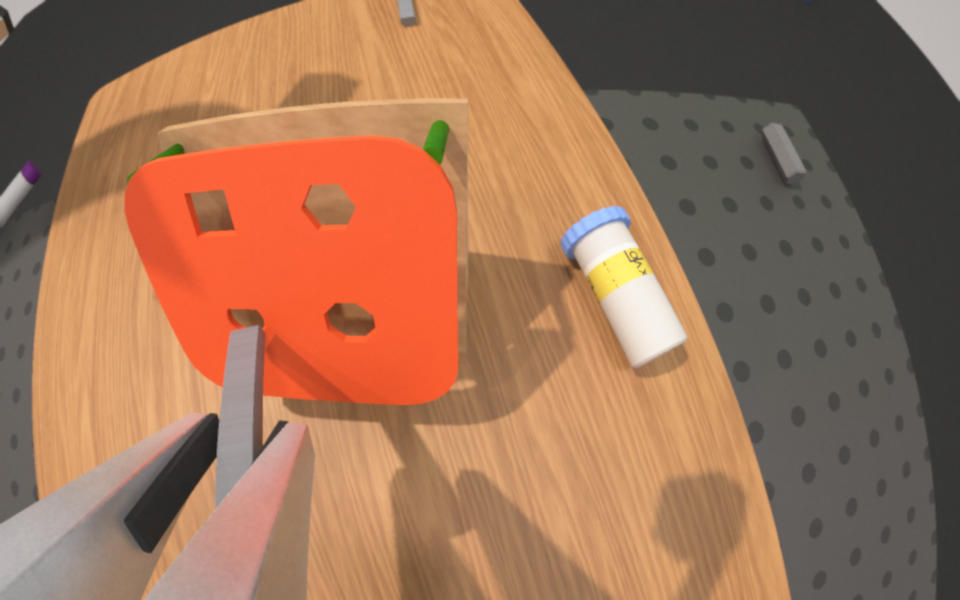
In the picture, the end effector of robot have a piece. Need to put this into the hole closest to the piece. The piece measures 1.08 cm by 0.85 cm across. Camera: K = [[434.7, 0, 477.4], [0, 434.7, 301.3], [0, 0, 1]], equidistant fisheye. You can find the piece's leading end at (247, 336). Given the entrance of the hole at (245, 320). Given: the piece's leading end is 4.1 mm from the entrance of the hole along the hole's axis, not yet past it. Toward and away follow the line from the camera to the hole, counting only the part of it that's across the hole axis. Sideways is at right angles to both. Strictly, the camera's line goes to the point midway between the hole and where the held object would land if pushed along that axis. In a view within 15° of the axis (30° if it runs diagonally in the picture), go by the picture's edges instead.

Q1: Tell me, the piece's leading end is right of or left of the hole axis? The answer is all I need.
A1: Right
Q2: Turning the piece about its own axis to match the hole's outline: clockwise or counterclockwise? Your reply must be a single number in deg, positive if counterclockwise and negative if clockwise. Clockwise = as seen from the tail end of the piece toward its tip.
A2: -1
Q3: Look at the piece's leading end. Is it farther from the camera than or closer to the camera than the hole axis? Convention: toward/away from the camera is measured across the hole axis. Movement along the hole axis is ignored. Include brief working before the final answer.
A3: Tip at (247, 336), hole at (245, 320)
Gap along the axis ≈ 4.1 mm
Pushed straight in, it lands at (252, 327)
Its miss has a component of 2.0 px farther from the camera
Scale that way ≈ 2.17 px/mm
Offset = 2.0 / 2.17 = 0.9 mm
=> Farther
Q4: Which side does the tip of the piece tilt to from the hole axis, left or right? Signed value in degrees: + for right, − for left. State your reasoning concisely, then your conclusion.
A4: Tip at (247, 336)
30 mm back along its center line: (241, 417)
If it were straight, that would be at (207, 418)
The difference has a component of 29.8 px right
At about 4.02 px/mm, that's 29.8 / 4.02 = 7.4 mm
Its tail end leans asin(7.4 / 30) = 14° that way, so its tip points left
=> -14
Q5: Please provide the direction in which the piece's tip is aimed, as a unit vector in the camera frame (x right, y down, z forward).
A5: [-0.33, -0.59, 0.74]
